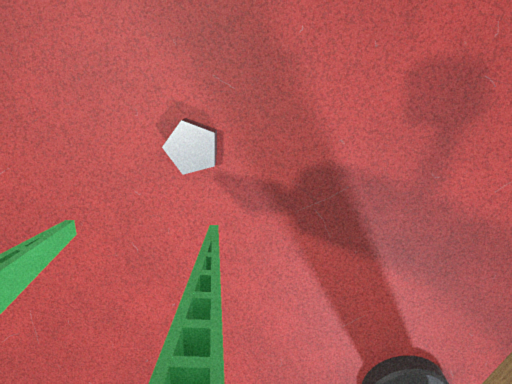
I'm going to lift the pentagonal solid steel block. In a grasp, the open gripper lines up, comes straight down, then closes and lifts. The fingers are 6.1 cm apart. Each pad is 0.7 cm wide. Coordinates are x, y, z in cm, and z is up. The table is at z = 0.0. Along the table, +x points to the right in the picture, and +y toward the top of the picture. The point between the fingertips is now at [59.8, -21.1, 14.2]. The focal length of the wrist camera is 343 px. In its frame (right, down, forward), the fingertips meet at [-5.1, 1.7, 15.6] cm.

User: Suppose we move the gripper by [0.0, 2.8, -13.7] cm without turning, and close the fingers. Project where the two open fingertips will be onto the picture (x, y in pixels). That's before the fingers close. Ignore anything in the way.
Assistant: [155, 120] and [232, 122]

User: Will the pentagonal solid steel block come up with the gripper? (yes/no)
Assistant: no
